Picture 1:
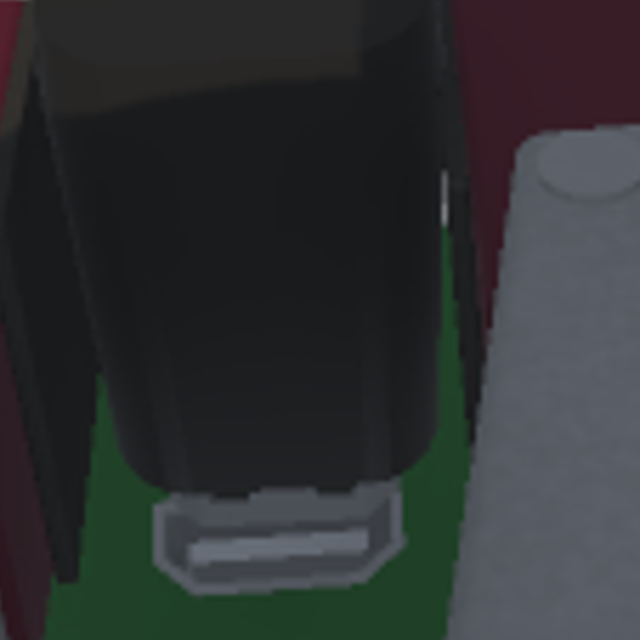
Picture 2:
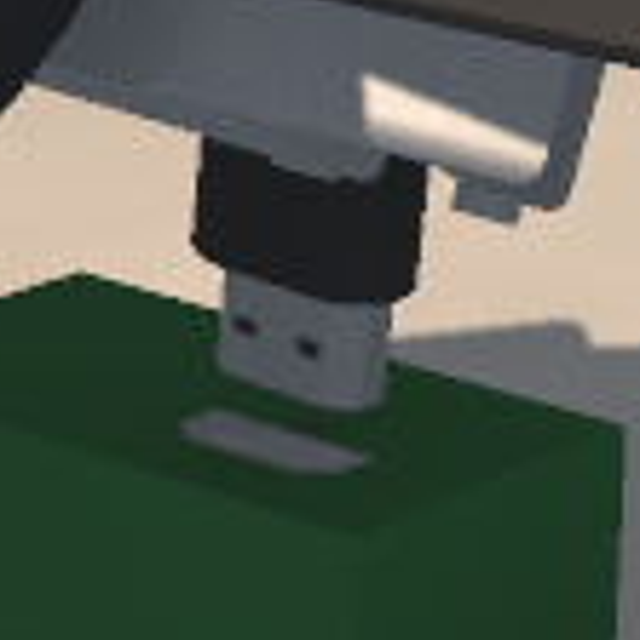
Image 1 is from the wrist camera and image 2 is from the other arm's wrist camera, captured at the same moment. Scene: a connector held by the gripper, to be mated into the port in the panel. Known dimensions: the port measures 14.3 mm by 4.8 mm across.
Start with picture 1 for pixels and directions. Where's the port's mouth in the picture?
(278, 541)

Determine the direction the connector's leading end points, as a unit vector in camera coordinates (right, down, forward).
[0.03, 0.66, 0.75]

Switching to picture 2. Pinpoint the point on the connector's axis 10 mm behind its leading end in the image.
(303, 258)

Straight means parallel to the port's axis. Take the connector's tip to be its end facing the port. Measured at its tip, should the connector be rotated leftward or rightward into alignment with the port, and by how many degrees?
Rightward, 3.8°

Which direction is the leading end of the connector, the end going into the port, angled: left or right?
left

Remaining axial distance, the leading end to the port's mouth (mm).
5 mm

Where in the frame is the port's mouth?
(267, 444)

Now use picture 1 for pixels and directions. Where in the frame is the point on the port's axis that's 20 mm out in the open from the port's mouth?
(241, 401)

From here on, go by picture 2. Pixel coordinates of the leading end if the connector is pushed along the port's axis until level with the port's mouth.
(288, 442)

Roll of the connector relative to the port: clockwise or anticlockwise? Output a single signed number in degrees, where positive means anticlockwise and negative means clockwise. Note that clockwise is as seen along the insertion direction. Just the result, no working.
0.4

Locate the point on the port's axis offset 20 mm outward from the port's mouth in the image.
(275, 189)

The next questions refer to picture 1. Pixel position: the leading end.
(284, 490)

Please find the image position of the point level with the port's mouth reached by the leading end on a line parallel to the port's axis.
(291, 519)

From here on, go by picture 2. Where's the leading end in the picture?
(290, 384)

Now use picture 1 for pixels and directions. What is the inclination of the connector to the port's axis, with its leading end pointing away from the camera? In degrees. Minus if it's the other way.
-1.5

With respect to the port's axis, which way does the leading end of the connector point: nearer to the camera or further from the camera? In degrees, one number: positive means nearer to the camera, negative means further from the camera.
1.5
